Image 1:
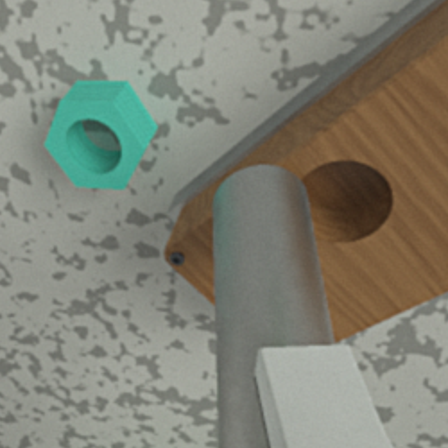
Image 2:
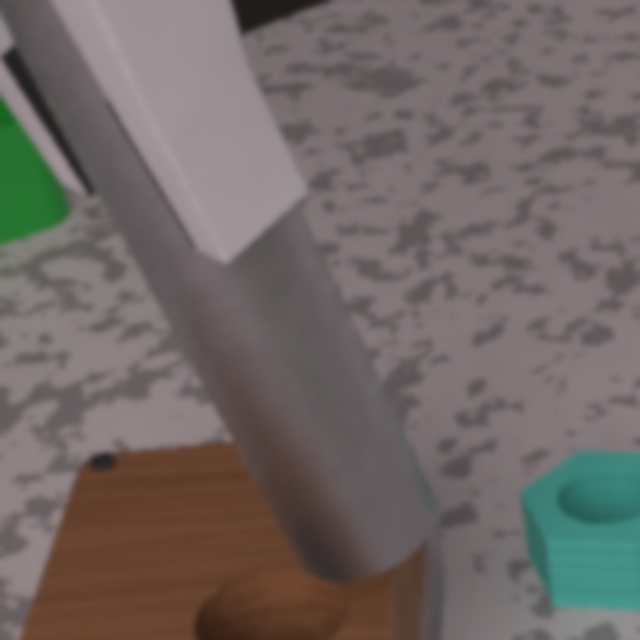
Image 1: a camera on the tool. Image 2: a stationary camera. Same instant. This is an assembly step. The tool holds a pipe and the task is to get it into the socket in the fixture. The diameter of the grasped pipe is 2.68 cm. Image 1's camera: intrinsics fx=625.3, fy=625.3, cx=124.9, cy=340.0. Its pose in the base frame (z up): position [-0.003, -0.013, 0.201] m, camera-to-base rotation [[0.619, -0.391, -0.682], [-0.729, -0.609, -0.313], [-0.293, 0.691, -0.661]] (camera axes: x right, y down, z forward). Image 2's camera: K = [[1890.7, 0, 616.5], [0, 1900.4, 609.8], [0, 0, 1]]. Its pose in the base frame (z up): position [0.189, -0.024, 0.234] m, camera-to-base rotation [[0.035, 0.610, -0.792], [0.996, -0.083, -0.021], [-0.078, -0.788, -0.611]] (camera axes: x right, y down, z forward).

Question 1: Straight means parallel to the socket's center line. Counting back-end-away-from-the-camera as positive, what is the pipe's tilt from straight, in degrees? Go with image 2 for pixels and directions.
-3 degrees

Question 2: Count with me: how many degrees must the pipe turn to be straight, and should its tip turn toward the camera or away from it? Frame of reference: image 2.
3 degrees, toward the camera.

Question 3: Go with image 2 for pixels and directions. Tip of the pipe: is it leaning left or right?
Right.

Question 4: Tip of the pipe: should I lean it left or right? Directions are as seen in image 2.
Left.

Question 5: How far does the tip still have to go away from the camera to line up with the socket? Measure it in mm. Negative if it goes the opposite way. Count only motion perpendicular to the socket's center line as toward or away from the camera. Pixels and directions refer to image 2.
-11.6
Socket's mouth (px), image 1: [341, 203]
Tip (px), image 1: [259, 205]
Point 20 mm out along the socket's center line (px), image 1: [336, 245]
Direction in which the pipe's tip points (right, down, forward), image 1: [0.08, -0.76, 0.65]
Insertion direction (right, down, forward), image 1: [0.29, -0.69, 0.66]
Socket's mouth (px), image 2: [272, 614]
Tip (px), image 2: [366, 528]
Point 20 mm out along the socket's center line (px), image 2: [249, 519]
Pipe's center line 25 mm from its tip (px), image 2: [312, 420]
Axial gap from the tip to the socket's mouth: 5.8 mm
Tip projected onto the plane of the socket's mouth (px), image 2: [372, 554]
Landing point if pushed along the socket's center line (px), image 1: [262, 194]
